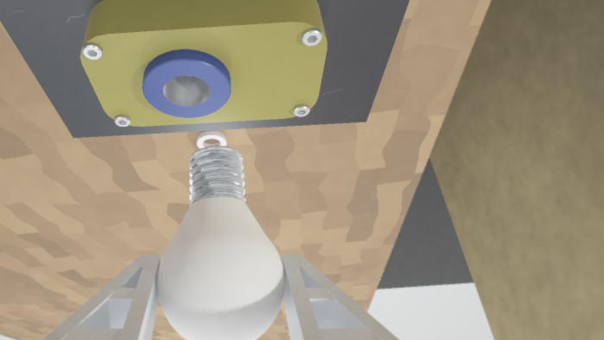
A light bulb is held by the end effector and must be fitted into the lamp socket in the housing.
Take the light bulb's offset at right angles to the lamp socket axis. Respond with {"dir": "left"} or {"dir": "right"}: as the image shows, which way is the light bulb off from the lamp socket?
{"dir": "right"}
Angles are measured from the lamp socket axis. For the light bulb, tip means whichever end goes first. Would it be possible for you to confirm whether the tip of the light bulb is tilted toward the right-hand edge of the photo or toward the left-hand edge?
It is tilted toward the left-hand edge.
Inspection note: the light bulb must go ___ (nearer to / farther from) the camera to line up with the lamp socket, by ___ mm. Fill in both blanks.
Farther from, 11.9 mm
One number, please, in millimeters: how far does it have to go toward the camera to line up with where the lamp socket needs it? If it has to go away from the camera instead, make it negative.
-11.9 mm
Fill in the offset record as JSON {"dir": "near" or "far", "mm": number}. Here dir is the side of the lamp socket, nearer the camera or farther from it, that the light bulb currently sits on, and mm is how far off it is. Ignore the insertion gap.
{"dir": "near", "mm": 11.9}
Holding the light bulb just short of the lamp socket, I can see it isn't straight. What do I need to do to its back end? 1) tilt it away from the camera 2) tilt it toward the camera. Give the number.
2
